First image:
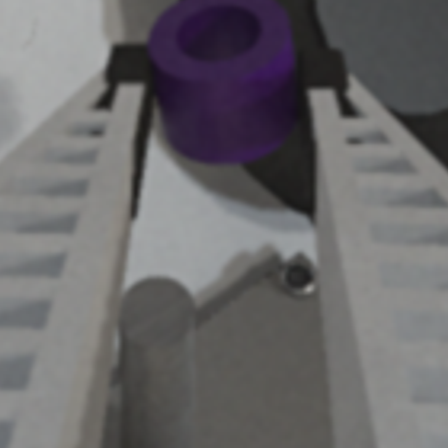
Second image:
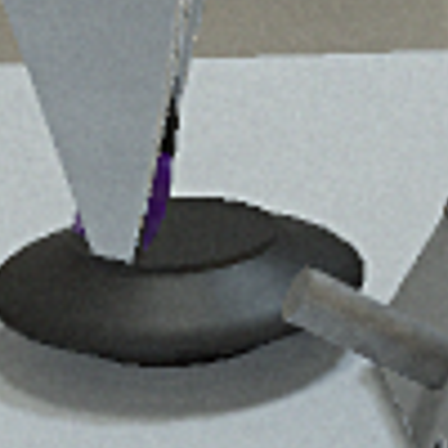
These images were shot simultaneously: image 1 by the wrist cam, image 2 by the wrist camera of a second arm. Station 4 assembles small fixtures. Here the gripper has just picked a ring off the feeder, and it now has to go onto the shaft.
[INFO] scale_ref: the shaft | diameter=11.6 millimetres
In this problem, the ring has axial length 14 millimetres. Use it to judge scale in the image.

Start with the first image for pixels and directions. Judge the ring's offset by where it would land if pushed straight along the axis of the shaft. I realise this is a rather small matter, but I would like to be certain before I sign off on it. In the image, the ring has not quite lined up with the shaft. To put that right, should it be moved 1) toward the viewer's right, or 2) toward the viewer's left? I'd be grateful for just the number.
2
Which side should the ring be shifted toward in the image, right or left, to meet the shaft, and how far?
Left, 10.5 mm
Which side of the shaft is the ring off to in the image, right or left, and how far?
Right, 10.5 mm
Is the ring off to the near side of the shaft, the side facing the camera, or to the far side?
far
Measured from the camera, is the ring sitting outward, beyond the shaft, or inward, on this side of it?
Outward
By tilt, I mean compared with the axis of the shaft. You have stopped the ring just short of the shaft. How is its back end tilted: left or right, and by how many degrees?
Left, 8°
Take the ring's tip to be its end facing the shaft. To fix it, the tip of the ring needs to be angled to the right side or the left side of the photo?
It needs to be angled to the left side.
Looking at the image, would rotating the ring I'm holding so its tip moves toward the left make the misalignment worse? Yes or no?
No
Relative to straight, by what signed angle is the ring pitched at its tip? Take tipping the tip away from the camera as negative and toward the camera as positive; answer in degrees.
+5°
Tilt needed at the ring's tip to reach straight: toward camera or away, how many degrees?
Away, 5°
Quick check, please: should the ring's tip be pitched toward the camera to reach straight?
No
